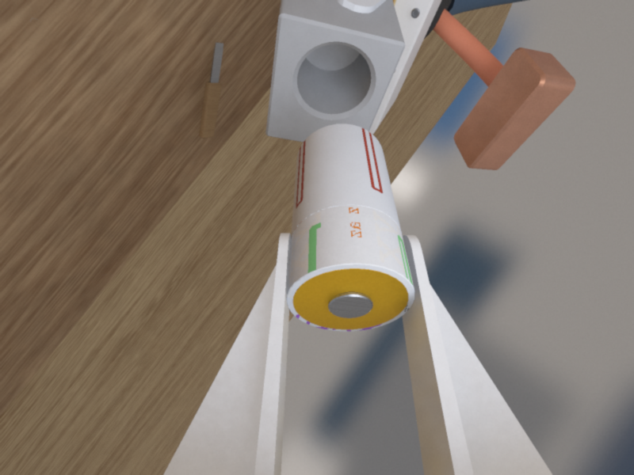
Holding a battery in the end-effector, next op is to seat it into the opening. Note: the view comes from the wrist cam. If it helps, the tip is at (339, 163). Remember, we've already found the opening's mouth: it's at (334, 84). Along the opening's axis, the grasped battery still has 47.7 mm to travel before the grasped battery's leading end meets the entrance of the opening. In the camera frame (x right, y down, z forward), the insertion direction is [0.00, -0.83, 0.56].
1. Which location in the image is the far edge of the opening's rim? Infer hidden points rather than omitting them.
(335, 116)
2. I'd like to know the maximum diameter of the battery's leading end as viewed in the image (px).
87 px
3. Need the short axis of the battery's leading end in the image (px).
72 px
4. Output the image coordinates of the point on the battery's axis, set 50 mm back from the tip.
(347, 268)
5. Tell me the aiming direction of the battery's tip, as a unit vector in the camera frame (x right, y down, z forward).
[0.00, -0.74, 0.67]
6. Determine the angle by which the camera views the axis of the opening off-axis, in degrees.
31.7°
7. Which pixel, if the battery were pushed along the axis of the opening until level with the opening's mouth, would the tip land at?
(336, 89)
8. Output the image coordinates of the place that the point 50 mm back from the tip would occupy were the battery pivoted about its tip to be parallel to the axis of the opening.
(345, 281)
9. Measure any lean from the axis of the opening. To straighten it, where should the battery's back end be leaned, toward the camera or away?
It should be leaned away from the camera.
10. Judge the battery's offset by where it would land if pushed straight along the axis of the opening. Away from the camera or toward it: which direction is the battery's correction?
Toward the camera.
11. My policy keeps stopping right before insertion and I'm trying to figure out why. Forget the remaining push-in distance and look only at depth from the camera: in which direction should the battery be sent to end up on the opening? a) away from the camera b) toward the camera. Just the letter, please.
b
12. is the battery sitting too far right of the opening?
yes
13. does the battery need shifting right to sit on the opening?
no
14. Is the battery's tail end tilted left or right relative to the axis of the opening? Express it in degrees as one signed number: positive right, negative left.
+0.8
